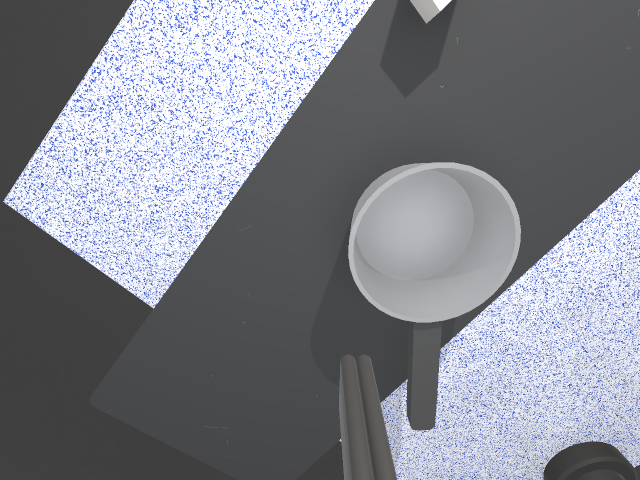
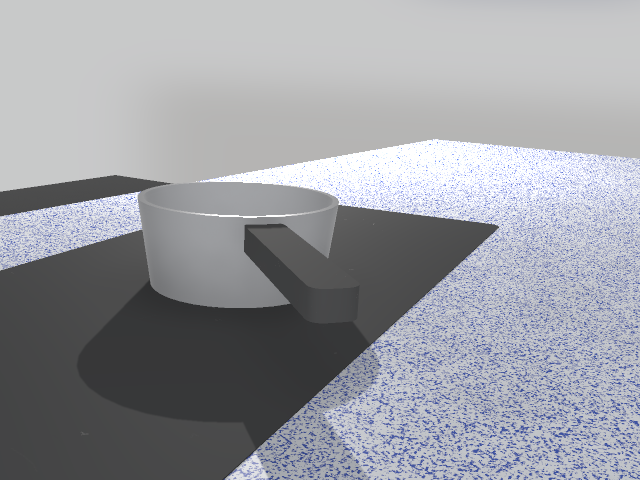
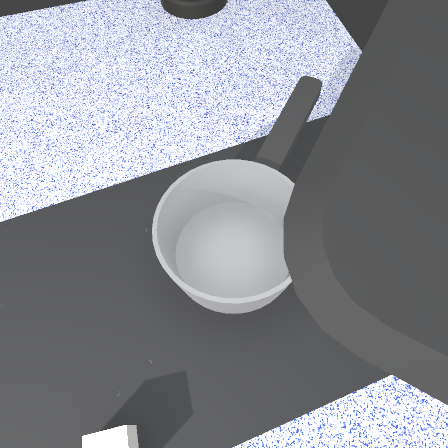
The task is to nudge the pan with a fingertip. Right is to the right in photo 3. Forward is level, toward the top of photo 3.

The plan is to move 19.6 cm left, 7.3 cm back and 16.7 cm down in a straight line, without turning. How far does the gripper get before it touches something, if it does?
All the way
